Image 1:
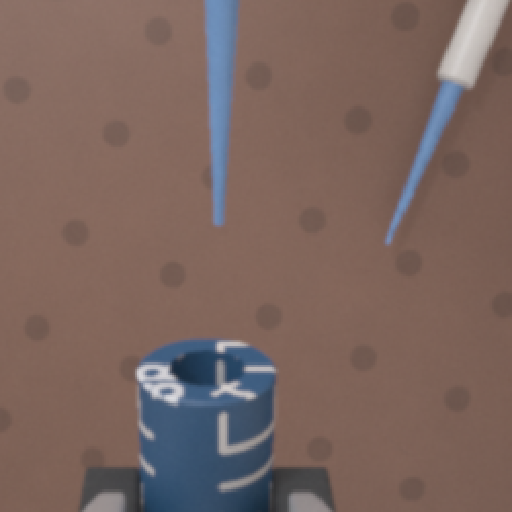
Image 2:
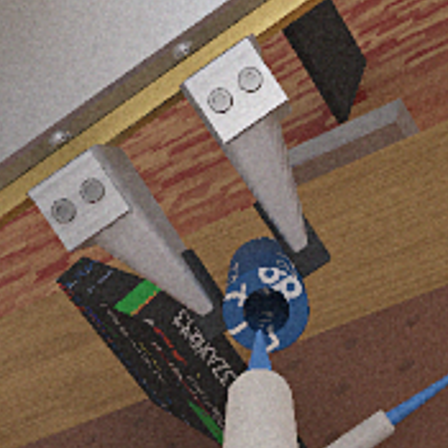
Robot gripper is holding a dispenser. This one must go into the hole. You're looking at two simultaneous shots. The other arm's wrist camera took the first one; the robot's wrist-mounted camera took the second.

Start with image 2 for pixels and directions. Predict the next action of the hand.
It's lined up and straight, so slide it straight in.
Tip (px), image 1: [219, 224]
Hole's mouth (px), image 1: [207, 367]
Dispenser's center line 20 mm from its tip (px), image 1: [221, 61]
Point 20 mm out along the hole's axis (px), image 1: [208, 229]
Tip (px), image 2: [259, 332]
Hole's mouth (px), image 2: [266, 310]
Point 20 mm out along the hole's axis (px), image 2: [266, 330]
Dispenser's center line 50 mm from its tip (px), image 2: [260, 403]
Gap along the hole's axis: 0.0210 m
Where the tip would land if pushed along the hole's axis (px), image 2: [259, 311]
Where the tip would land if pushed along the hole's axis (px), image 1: [217, 370]

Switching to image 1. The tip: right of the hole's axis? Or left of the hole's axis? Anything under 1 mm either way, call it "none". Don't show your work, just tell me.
Right

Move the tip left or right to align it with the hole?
Left
